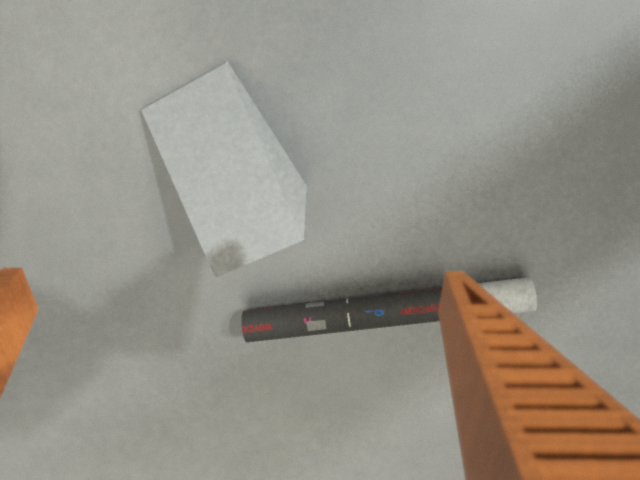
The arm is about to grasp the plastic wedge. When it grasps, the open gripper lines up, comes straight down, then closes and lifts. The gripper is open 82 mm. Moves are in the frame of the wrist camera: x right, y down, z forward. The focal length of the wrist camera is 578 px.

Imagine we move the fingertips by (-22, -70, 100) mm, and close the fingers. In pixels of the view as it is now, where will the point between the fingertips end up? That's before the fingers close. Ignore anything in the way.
(217, 80)

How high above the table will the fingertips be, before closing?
7 mm

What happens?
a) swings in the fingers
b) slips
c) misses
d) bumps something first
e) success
b
